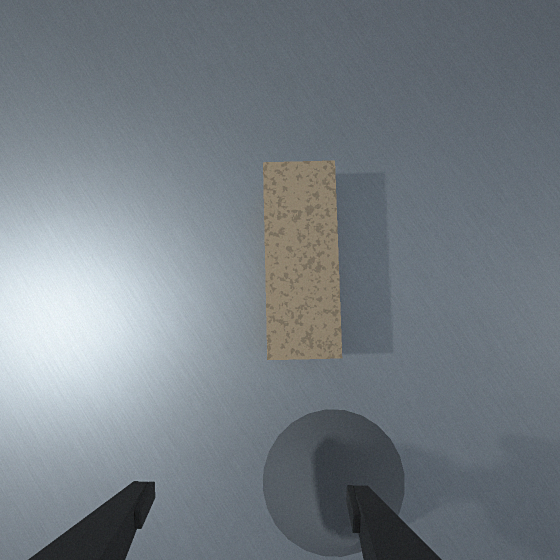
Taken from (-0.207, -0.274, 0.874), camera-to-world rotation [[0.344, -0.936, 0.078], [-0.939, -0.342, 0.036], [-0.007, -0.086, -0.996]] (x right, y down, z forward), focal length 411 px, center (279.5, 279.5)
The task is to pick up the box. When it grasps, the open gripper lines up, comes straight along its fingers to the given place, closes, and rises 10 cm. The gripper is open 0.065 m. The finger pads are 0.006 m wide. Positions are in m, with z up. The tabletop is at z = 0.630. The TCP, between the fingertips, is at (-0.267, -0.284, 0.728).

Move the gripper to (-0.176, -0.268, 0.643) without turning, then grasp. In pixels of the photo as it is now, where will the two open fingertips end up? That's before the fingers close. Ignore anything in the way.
(234, 257) and (349, 259)

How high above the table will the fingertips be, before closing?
0.013 m

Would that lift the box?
Yes
